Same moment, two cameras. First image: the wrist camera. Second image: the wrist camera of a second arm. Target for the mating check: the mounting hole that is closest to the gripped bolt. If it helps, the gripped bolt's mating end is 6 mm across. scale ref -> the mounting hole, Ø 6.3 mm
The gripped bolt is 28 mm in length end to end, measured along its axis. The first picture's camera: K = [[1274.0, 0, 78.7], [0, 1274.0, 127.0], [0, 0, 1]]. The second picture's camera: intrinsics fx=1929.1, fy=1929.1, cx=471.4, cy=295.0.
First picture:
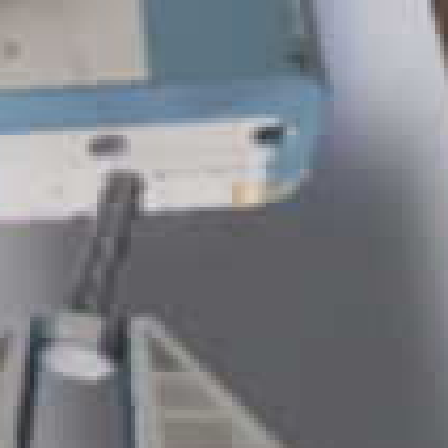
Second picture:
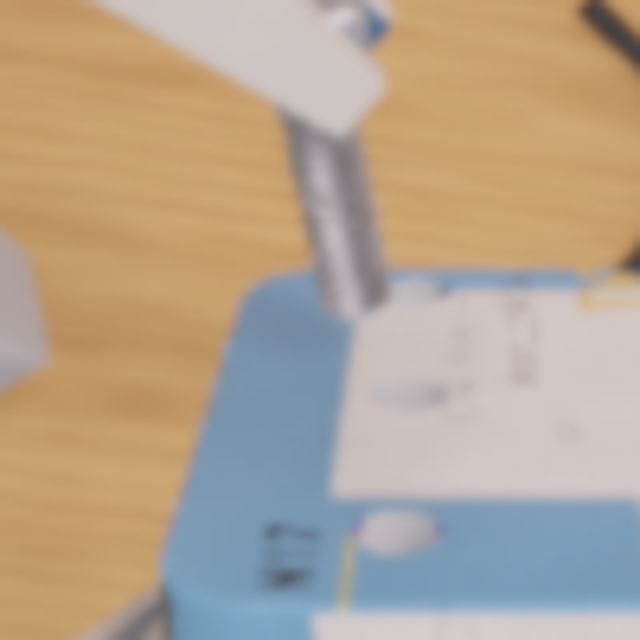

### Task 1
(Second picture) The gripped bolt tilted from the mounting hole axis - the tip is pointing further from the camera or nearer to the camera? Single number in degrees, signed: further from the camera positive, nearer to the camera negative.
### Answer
18
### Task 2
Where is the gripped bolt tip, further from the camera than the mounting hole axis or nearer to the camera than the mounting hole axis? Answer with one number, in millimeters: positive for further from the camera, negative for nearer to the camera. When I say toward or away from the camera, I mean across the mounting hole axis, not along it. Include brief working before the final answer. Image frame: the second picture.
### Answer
The second picture: tip at x=357, y=297, mounting hole at x=408, y=395
The first picture: tip at x=125, y=181, mounting hole at x=109, y=146
Let g be the gap along the axis, d the offset away from the second picture's camera, and s the offset to the right in the second picture
s ≈ -3.9 mm
In the second picture it looks 7.8 mm out along the axis: 0.91 g + 0.41 d + 0.01 s = 7.8
In the first picture it looks 1.7 mm across the axis (right is positive): 1.0 d = 1.7
Solving: g = 7.8 mm, d = 1.7 mm
Final answer: 1.7
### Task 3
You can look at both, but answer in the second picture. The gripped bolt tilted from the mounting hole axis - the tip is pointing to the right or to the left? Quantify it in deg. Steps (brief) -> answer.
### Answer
Tip at x=357, y=297
10 mm back along its center line: x=335, y=197
If it were straight, that would be at x=354, y=178
The difference has a component of 18.8 px to the left
At about 13.0 px/mm, that's 18.8 / 13.0 = 1.4 mm
Its tail end leans asin(1.4 / 10) = 8° that way, so its tip points to the right
Final answer: 8 deg right
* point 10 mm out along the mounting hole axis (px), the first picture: x=115, y=209
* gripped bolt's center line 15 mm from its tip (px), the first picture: x=99, y=275
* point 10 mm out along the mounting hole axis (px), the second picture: x=407, y=278
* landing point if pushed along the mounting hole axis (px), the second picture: x=359, y=387
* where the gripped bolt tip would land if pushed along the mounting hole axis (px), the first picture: x=120, y=131
